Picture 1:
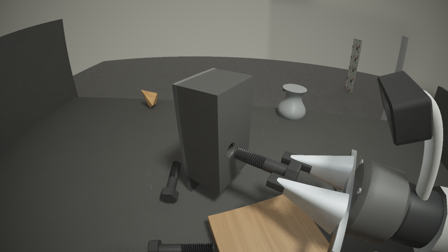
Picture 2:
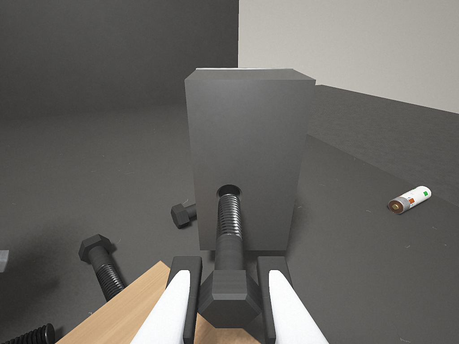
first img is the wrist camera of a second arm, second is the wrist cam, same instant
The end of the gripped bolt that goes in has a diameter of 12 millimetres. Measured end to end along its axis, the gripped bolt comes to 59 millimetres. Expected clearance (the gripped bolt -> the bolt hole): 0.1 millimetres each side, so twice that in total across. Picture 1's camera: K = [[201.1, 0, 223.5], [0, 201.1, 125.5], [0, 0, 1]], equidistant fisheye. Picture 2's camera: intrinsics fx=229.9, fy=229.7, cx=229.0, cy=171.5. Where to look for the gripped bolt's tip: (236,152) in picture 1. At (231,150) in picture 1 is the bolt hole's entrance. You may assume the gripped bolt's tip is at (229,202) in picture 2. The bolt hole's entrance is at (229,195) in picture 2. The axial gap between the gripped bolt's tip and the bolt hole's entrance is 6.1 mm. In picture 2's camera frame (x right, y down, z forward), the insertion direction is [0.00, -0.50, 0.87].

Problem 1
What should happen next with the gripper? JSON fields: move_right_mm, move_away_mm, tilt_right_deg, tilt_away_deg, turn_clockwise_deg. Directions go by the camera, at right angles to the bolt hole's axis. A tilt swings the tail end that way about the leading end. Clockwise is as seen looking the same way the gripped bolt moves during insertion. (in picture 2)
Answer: {"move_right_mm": 0.1, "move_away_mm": 0.0, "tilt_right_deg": 0, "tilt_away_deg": 0, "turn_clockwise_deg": 0}
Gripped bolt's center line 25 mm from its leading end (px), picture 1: (261,162)
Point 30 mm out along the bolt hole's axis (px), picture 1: (260,161)
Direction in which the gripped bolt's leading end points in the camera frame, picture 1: [-0.83, -0.29, 0.48]
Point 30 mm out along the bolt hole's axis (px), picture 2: (229,234)
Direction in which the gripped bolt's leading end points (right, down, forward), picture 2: [0.00, -0.50, 0.87]
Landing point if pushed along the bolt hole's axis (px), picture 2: (229,195)
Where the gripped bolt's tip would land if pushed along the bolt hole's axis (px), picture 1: (230,150)
